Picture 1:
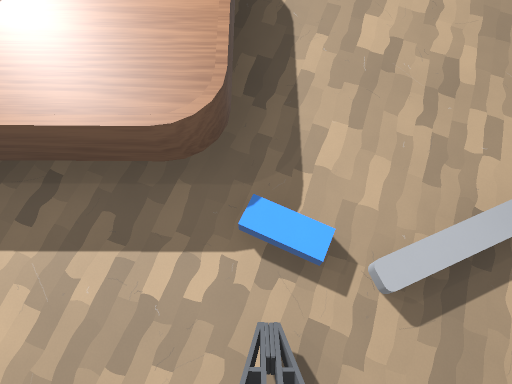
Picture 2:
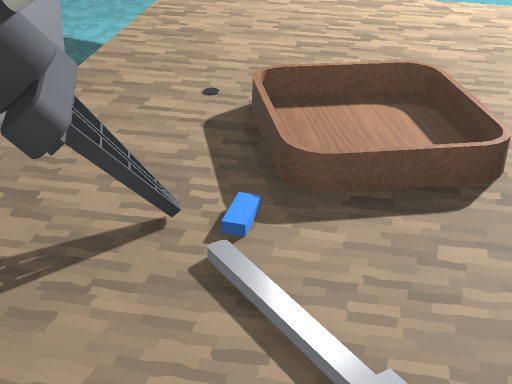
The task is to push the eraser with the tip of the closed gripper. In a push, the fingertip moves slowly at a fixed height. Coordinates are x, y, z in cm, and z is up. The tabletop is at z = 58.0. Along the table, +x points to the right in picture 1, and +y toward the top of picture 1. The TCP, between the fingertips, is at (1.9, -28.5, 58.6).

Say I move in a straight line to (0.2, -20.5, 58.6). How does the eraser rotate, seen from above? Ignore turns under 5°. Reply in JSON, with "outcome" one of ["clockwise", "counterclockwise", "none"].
{"outcome": "clockwise"}
